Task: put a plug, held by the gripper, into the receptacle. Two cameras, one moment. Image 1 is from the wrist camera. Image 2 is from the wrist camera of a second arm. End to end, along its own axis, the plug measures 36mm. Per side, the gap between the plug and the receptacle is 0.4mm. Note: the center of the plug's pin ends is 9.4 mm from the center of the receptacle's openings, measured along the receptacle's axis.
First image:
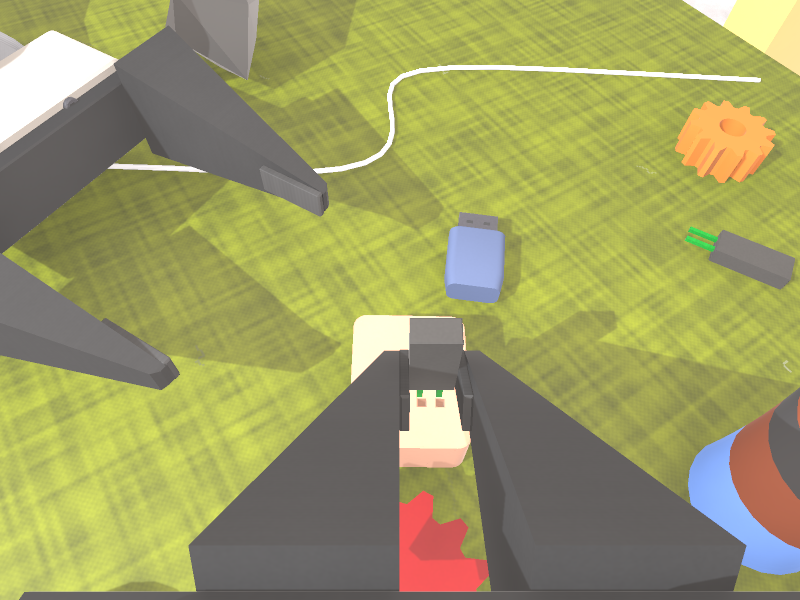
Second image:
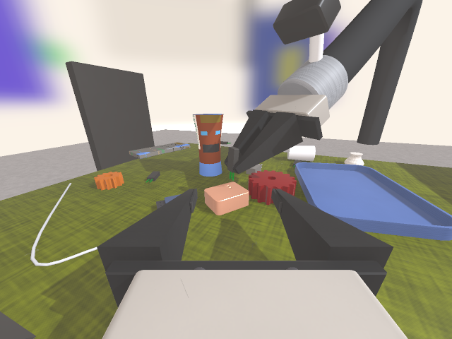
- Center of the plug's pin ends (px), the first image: (429, 394)
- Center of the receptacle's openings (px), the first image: (431, 402)
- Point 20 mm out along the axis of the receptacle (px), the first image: (438, 369)
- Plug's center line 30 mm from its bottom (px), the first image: (435, 343)
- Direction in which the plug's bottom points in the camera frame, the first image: [0.00, 0.51, 0.86]
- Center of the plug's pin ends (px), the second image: (231, 179)
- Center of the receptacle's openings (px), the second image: (229, 186)
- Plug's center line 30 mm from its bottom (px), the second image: (233, 153)
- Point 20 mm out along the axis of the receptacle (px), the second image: (229, 170)
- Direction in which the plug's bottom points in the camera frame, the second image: [-0.05, 0.93, 0.37]
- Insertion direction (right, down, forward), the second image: [0.01, 0.93, 0.36]
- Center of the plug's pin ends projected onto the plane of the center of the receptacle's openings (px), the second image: (231, 186)
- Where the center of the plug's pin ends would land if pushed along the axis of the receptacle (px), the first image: (426, 408)
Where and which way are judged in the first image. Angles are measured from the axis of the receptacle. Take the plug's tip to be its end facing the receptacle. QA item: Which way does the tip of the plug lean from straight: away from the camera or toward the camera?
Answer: The tip leans 3.4° away from the camera.
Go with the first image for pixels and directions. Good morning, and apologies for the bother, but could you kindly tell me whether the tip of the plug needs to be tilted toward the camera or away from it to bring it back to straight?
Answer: Toward
